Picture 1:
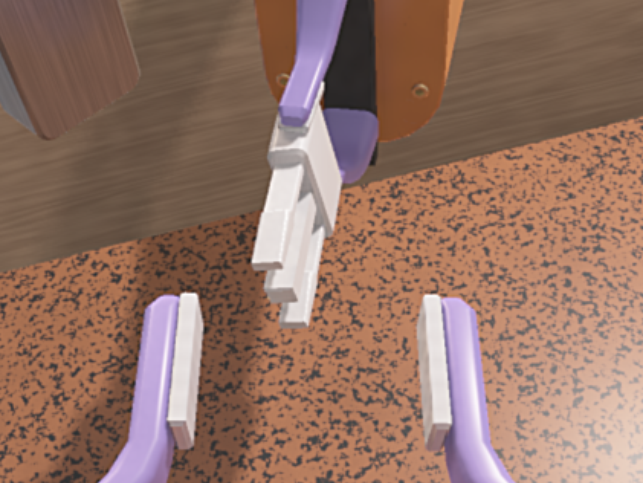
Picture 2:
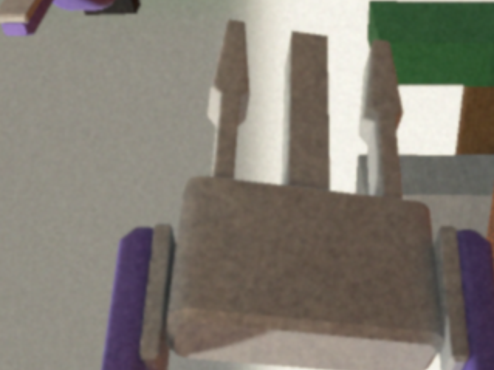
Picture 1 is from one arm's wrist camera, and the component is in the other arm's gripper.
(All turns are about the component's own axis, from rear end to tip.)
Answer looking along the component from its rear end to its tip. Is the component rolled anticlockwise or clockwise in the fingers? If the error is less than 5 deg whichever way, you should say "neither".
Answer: clockwise

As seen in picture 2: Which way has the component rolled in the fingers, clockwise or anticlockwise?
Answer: clockwise

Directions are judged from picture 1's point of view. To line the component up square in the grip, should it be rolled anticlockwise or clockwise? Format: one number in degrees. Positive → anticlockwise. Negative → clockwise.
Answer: -10

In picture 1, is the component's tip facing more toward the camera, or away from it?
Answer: toward
